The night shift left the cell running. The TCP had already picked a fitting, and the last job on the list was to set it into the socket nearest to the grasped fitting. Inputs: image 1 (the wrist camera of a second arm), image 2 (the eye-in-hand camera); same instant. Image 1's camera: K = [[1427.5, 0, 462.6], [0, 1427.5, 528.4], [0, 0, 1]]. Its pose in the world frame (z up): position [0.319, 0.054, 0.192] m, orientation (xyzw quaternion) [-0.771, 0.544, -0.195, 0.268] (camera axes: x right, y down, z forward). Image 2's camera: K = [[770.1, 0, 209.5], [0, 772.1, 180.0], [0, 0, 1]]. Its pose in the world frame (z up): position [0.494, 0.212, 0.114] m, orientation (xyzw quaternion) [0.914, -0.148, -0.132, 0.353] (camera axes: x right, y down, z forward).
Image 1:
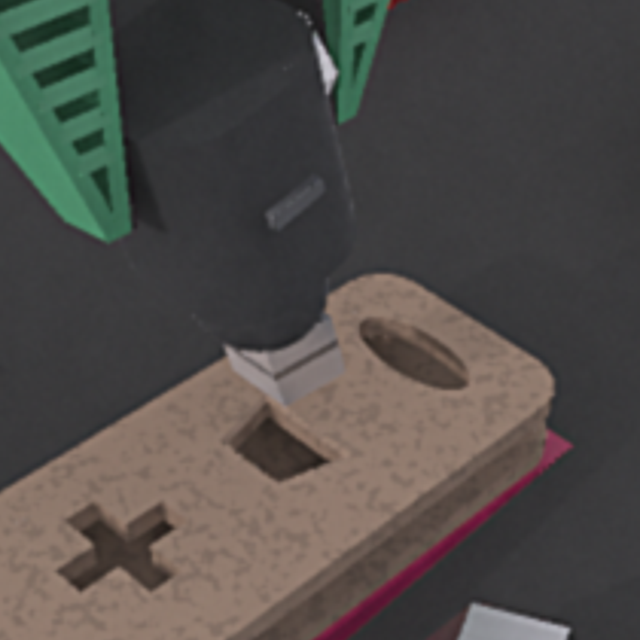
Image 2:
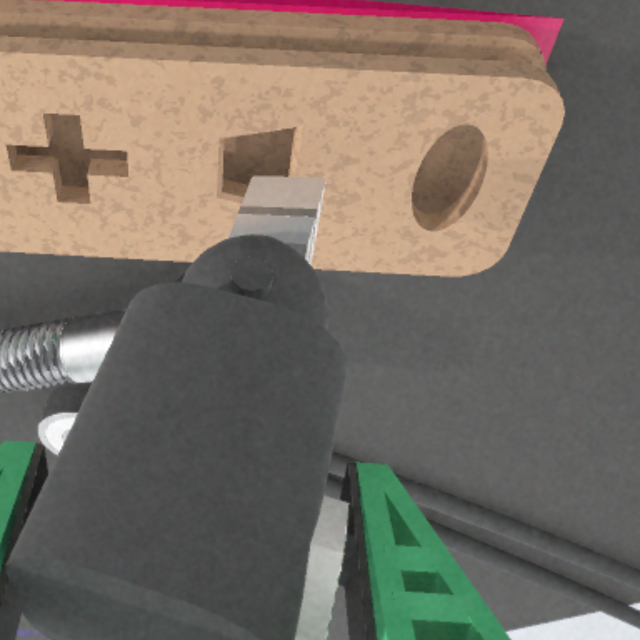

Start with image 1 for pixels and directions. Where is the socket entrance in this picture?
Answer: (278, 442)
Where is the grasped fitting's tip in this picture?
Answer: (283, 368)
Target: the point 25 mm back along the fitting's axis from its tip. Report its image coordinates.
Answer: (248, 260)
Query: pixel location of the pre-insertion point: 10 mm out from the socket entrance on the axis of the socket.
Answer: (276, 396)
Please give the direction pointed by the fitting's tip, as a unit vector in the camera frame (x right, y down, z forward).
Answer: [0.10, 0.53, 0.84]
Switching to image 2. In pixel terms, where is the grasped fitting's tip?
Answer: (285, 209)
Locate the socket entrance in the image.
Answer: (257, 171)
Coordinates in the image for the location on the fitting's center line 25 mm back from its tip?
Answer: (242, 339)
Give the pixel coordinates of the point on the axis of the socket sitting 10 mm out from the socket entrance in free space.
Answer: (256, 214)
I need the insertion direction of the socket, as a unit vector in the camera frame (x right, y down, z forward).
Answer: [0.05, -0.69, 0.72]
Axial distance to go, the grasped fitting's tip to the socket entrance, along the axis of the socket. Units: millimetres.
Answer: 11.4 mm
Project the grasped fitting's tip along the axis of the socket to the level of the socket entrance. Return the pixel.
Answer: (283, 159)
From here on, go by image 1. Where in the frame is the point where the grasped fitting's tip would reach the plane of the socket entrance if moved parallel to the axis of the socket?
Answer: (285, 421)
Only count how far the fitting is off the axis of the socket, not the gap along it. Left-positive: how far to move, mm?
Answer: 1.3 mm
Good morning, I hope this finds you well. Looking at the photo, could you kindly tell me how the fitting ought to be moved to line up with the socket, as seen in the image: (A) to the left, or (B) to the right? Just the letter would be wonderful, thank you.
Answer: A
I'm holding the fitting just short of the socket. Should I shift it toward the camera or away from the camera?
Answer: I should shift it toward the camera.
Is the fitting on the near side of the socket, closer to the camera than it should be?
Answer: No
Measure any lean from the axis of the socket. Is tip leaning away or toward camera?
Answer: away
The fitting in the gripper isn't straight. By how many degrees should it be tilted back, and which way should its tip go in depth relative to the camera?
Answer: 9°, tip toward the camera
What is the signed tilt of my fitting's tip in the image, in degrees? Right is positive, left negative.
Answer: 10°
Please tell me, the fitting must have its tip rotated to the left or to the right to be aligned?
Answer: To the left.
